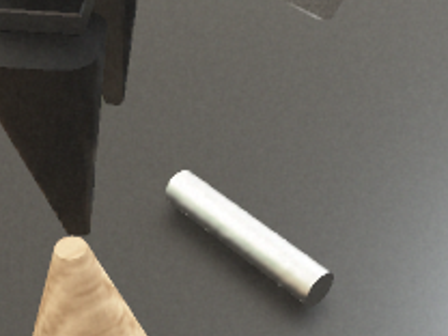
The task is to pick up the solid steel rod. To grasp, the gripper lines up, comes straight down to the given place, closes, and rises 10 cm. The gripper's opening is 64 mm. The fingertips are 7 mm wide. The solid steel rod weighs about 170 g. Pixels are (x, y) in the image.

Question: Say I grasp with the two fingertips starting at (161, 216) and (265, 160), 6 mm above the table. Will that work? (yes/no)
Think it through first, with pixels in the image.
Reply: Way in: clear.
The fingers overlap it by 12 mm from their tips.
Width at the pads: 17 mm
Once gripped, the pads press on it about 5° from head-on.
Weight: about 170 g
Center of mass: (246, 235), 37 mm horizontally from the middle of where it's gripped
The pads can hold that.
Answer: yes
